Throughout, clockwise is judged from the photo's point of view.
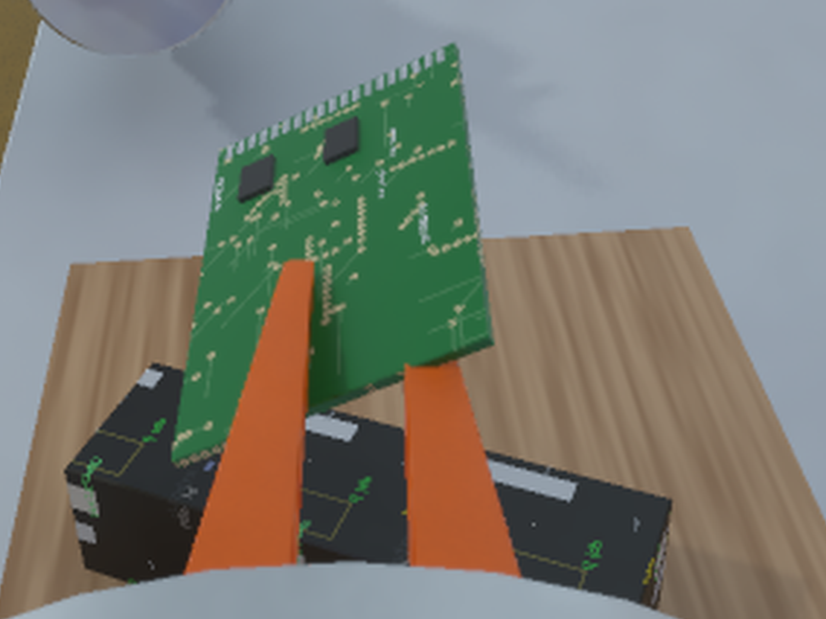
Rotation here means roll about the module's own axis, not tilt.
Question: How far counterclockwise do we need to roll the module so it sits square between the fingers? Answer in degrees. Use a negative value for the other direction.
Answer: -29
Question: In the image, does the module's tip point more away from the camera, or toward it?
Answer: away
